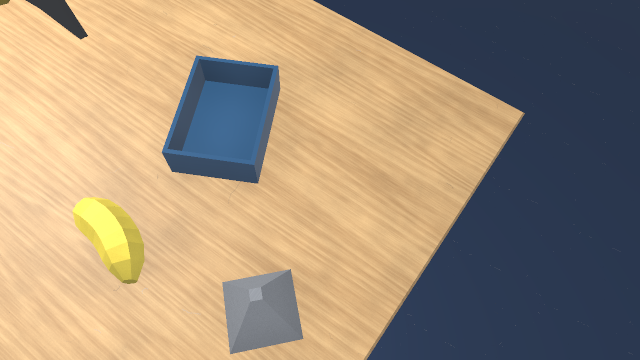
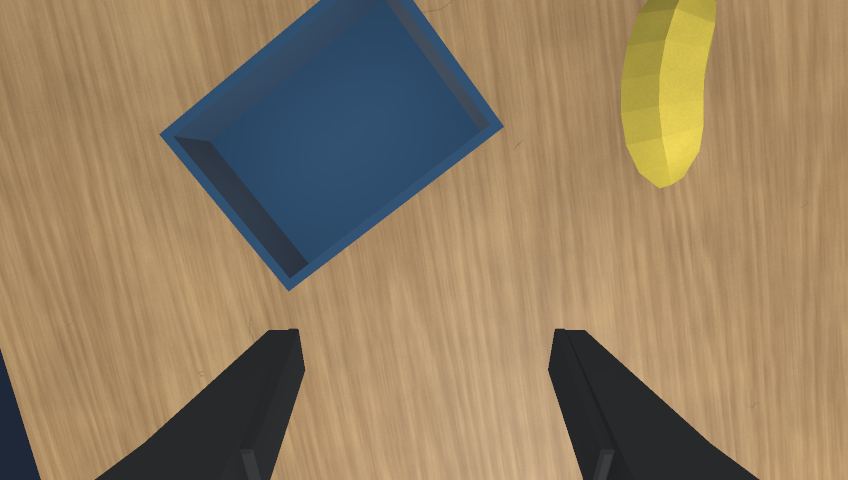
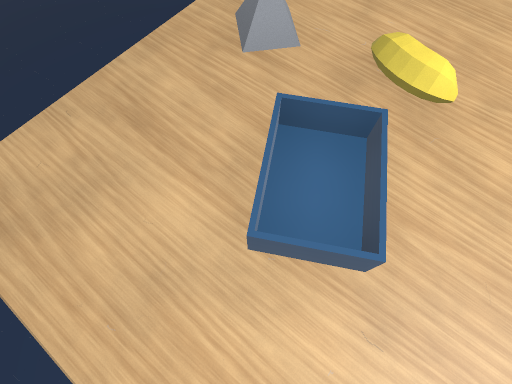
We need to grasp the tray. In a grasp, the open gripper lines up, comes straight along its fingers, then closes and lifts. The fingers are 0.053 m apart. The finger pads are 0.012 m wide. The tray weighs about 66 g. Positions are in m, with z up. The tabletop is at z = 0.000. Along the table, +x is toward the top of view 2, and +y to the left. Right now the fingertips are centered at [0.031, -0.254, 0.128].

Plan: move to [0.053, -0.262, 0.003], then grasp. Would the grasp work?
No
